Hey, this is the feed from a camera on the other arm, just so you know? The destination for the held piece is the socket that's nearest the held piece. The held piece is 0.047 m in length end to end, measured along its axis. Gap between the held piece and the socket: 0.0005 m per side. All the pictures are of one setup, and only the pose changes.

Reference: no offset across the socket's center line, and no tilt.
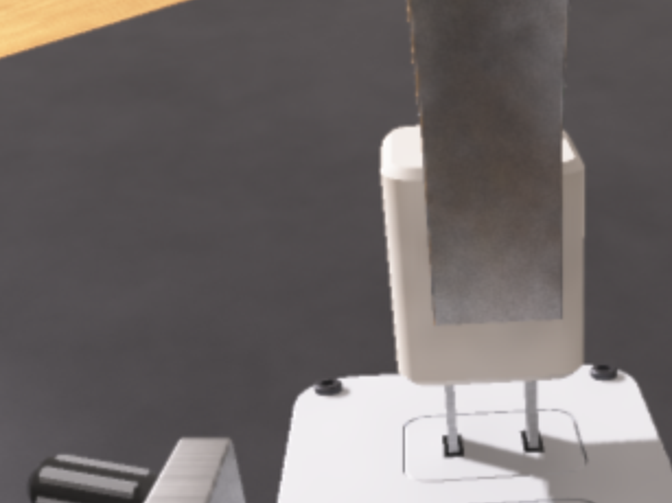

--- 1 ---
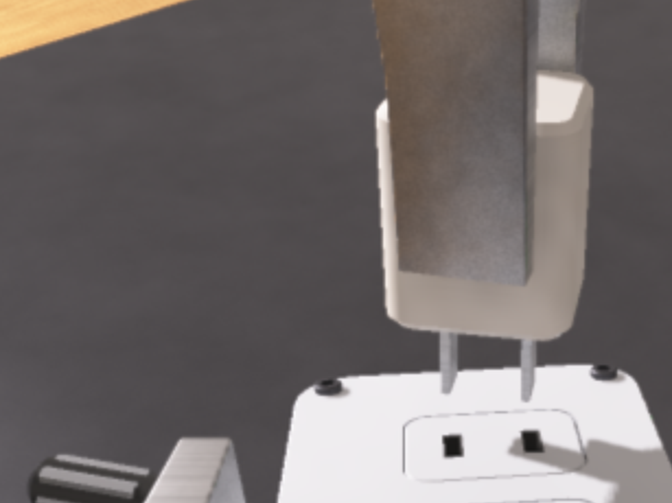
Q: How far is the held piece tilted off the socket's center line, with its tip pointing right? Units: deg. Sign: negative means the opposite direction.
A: -2
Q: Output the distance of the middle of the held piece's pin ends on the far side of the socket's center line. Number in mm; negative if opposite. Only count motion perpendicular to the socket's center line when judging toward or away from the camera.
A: 4.4
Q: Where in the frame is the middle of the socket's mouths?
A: [492, 443]
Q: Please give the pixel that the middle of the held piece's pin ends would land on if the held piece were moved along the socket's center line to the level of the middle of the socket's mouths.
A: [490, 431]
